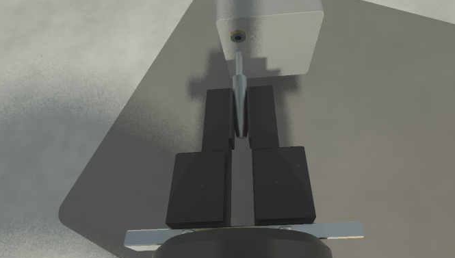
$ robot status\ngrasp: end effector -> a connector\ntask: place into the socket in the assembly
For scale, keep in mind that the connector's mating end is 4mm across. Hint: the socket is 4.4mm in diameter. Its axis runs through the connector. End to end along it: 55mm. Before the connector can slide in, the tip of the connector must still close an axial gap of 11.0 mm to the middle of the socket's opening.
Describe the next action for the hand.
It's lined up and straight, so guide it straight in.
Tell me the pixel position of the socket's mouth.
(238, 38)
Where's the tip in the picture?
(238, 52)
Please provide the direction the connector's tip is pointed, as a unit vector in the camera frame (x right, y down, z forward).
[-0.04, -0.92, 0.39]
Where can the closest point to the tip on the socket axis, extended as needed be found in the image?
(238, 52)
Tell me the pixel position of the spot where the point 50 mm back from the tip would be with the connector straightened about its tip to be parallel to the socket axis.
(241, 129)
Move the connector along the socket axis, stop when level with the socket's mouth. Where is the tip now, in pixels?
(238, 38)
